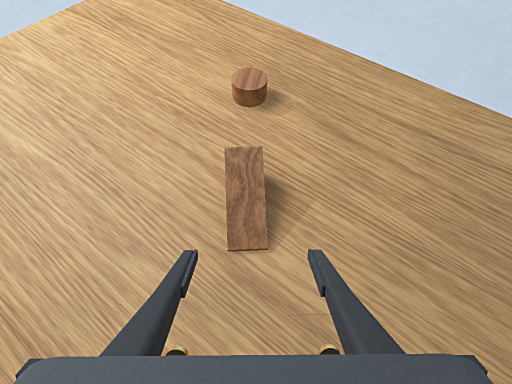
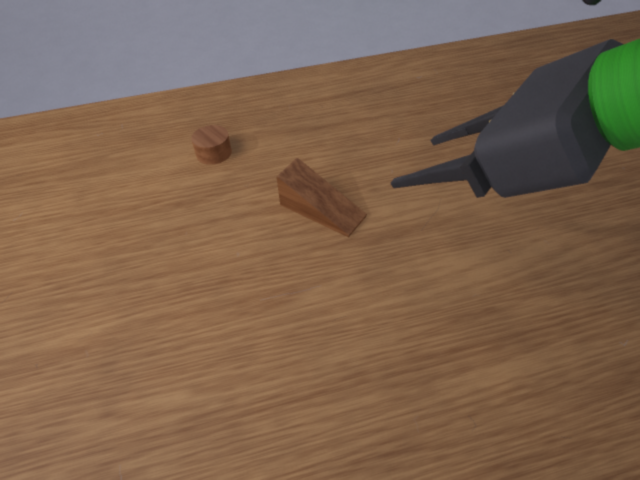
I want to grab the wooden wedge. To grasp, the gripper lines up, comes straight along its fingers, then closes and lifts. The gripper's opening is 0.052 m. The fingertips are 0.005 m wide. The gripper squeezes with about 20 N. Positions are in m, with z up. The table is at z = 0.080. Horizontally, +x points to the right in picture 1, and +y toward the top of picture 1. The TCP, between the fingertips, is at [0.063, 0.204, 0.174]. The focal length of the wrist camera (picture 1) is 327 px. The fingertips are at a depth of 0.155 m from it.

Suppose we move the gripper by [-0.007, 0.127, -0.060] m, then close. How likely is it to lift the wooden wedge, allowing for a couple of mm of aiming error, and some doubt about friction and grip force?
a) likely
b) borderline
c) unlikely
b

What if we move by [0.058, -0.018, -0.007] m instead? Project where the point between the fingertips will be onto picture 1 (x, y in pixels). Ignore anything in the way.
[378, 296]

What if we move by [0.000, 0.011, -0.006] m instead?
[253, 238]
